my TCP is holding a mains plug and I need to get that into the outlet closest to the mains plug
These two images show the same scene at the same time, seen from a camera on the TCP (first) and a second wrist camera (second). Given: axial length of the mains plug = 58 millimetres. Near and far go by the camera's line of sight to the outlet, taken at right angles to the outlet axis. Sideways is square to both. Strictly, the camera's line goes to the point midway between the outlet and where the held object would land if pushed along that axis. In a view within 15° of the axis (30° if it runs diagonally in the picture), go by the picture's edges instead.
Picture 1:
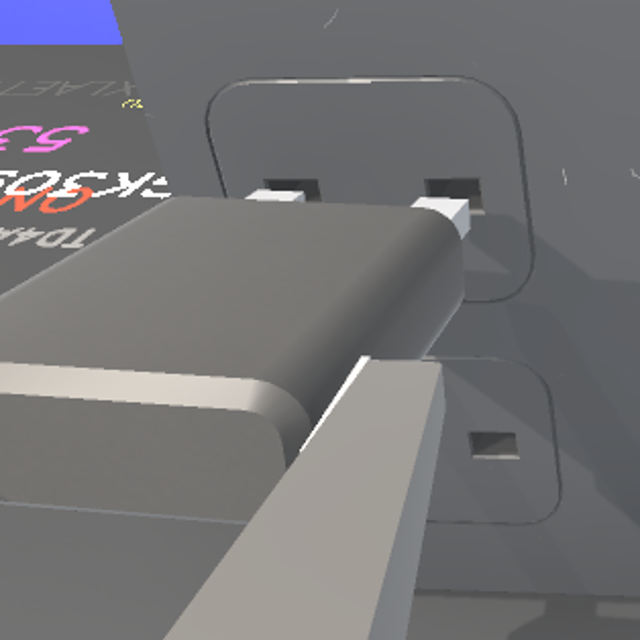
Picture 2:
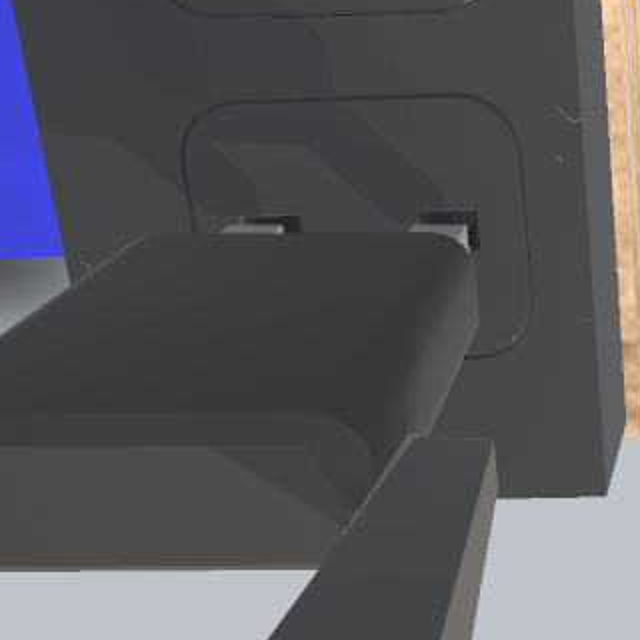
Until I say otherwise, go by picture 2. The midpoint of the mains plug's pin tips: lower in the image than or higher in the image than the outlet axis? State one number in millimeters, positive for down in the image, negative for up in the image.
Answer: 0.1
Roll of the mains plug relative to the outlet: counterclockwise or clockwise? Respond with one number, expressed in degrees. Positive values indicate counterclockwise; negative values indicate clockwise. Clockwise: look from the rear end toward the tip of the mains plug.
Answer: -2
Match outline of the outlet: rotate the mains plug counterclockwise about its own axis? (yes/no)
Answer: yes
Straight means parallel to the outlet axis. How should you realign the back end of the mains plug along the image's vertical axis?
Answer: Tilt it up
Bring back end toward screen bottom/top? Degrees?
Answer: Toward screen top, 8°
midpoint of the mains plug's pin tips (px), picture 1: (364, 207)
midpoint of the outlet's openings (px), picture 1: (374, 196)
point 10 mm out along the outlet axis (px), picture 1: (348, 232)
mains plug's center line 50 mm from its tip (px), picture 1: (140, 404)
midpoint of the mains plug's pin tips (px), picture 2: (351, 239)
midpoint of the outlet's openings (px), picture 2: (359, 233)
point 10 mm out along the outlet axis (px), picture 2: (330, 250)
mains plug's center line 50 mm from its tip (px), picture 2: (164, 452)
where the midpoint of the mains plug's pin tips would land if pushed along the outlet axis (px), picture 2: (360, 233)
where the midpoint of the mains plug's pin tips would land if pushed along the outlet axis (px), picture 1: (373, 196)
